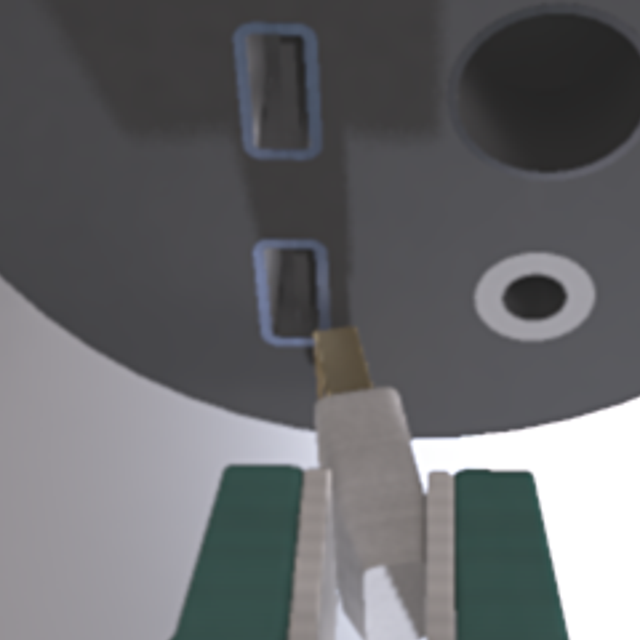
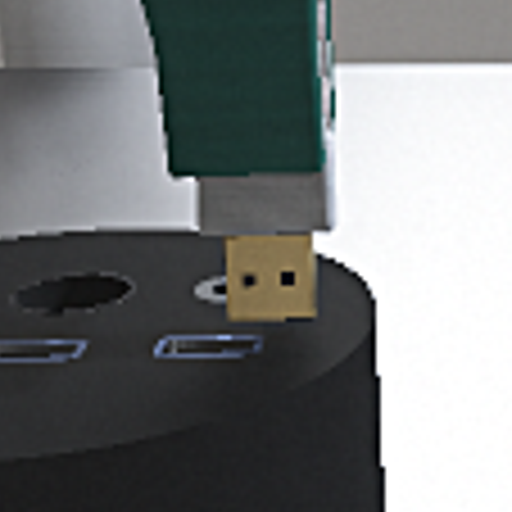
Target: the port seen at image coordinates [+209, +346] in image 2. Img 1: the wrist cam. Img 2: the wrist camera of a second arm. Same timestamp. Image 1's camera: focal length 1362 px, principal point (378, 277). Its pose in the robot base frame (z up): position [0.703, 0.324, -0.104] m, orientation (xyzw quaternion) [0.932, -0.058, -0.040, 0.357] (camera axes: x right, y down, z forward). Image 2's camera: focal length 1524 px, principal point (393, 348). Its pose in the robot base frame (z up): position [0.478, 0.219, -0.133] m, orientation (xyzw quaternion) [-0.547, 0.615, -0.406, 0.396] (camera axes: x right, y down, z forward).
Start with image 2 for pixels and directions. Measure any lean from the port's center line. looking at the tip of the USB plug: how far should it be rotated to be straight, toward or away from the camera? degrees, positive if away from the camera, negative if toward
+13.0°
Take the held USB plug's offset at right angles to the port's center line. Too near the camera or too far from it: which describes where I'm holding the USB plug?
Too far from it.
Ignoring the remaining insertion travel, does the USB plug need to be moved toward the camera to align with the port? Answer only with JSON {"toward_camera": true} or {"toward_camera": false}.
{"toward_camera": true}
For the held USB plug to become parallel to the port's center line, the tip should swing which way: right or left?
Right
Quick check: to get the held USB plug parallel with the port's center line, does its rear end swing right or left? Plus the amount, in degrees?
Left, 2.2°
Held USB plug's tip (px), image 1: (336, 367)
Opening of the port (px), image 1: (293, 294)
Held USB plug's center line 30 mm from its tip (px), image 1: (394, 600)
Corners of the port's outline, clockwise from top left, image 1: (264, 247), (316, 247), (320, 338), (271, 337)
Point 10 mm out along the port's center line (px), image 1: (285, 363)
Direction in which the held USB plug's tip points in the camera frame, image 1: [-0.20, -0.66, 0.73]
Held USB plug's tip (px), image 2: (272, 318)
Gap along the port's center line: 2 mm
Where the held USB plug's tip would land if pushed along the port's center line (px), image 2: (273, 333)
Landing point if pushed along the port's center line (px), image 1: (338, 352)
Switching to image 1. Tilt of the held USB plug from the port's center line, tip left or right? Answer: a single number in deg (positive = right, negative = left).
-13.1
